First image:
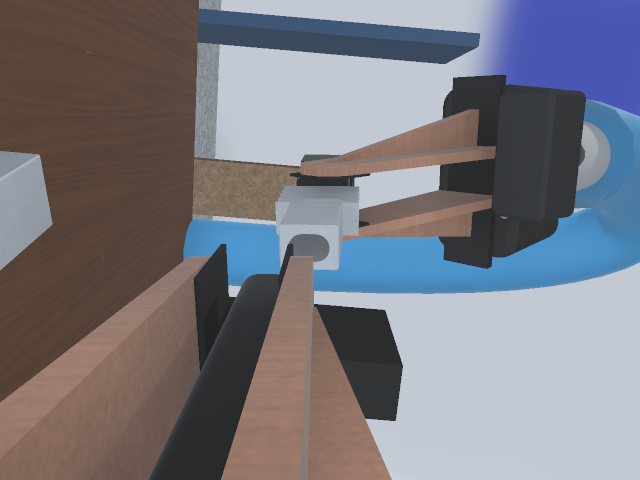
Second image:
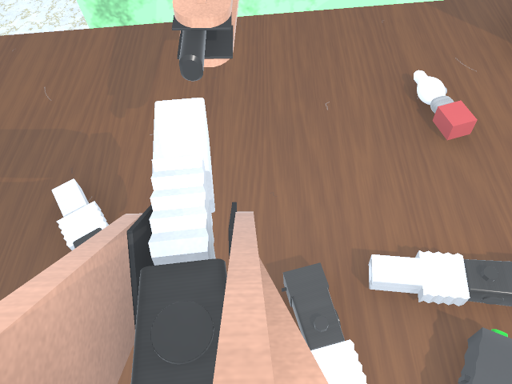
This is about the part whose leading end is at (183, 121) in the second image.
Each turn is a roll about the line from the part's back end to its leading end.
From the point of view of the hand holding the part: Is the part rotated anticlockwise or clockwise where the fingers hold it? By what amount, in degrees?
0°
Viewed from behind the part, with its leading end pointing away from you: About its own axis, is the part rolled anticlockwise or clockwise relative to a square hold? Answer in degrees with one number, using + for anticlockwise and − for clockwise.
0
